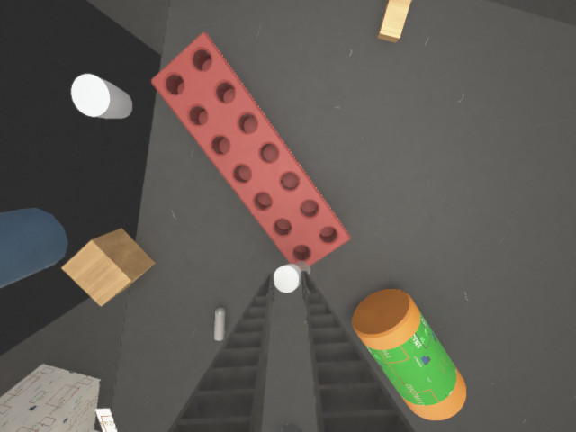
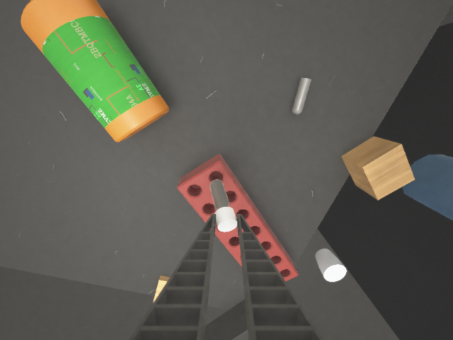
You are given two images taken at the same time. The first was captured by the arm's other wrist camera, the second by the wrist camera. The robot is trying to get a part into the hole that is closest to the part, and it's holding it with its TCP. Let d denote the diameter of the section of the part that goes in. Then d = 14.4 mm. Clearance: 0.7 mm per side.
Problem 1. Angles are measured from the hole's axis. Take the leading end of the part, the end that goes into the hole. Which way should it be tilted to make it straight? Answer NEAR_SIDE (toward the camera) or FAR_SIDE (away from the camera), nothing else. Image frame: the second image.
FAR_SIDE
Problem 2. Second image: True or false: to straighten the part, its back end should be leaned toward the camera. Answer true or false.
true
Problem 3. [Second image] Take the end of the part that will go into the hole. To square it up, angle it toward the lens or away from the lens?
Away from the lens
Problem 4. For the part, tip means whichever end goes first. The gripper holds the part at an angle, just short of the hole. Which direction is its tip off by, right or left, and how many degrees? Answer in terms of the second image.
Left, 11 degrees
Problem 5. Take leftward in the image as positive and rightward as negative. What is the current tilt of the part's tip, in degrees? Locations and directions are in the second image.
11°
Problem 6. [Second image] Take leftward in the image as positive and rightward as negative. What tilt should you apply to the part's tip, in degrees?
-11°
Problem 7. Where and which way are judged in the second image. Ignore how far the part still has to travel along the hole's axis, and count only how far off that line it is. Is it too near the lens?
Yes
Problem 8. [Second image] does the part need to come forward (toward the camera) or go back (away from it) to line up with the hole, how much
back, 4.7 mm
